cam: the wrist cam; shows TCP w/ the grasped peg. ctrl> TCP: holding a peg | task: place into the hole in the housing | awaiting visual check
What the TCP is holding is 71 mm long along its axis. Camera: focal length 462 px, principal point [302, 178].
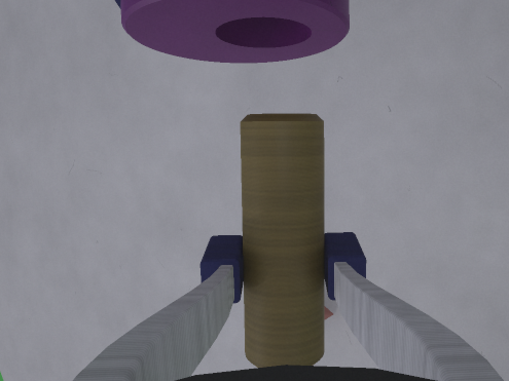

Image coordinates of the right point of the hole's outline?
[311, 34]
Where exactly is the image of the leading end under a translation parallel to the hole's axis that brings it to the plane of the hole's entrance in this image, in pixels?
[280, 36]
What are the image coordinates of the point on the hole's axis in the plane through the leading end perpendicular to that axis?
[265, 113]
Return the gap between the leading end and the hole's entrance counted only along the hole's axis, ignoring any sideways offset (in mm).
21.8 mm
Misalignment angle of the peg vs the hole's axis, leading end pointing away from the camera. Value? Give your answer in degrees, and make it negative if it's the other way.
-7
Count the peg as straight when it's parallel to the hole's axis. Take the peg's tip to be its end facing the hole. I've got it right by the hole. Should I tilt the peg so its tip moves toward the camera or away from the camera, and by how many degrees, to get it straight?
Tip away from the camera, 7°
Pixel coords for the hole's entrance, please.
[263, 34]
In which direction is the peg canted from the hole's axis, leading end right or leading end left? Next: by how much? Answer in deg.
0°
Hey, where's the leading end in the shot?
[282, 114]
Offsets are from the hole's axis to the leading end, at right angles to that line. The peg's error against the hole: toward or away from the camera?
Away
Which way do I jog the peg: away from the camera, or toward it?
toward
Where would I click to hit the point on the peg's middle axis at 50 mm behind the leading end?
[284, 287]
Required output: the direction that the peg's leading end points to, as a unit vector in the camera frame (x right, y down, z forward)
[-0.01, -0.99, -0.11]
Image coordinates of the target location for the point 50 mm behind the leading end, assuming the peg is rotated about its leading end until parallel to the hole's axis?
[286, 292]
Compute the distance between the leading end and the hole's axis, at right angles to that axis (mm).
5.1 mm
